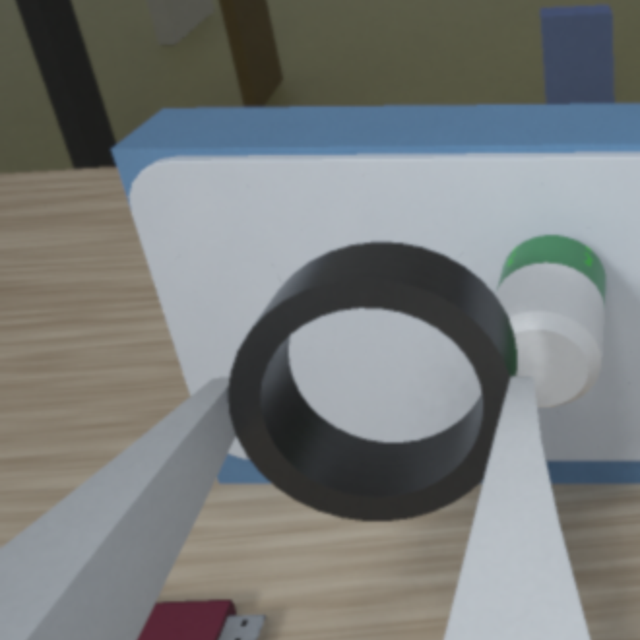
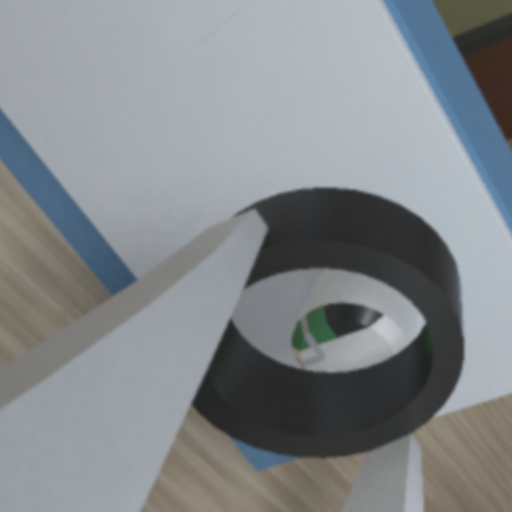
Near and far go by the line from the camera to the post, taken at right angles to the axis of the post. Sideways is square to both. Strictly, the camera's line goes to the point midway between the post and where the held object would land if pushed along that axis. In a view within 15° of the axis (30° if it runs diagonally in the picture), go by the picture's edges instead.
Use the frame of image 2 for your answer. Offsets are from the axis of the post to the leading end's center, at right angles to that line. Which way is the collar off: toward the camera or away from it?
Toward the camera, 21.8 mm.
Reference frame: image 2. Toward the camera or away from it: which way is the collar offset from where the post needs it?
Toward
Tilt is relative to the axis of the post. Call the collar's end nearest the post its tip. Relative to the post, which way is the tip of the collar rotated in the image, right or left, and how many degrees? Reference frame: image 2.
Left, 9.7 degrees
